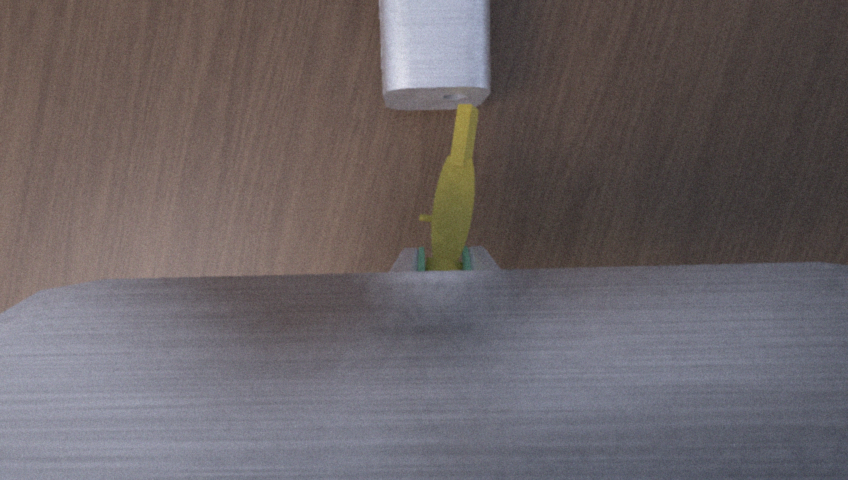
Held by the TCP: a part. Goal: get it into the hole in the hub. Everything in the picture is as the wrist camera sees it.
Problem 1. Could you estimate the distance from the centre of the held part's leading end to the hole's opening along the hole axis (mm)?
3 mm
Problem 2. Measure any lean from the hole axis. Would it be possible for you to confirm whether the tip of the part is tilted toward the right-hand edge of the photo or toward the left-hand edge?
It is tilted toward the right-hand edge.
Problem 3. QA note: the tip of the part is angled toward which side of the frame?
Right
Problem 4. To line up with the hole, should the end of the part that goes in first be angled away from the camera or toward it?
toward
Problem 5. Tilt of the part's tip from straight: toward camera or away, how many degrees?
Away, 15°
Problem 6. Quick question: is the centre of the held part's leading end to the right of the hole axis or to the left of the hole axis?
right
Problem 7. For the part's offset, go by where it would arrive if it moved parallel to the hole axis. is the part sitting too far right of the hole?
yes
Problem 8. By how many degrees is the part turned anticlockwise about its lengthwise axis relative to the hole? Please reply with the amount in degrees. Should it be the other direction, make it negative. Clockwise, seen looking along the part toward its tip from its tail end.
3
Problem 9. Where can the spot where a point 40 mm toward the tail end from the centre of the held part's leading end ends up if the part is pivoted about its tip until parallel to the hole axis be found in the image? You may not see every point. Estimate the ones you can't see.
(469, 240)
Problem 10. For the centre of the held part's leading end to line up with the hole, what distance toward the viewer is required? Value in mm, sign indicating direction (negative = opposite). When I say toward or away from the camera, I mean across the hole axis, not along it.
0
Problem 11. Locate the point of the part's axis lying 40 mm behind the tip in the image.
(448, 238)
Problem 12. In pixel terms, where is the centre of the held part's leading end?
(467, 108)
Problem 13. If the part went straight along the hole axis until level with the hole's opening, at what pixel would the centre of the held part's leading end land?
(466, 97)
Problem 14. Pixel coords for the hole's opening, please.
(454, 97)
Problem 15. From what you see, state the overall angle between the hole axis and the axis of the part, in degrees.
17°
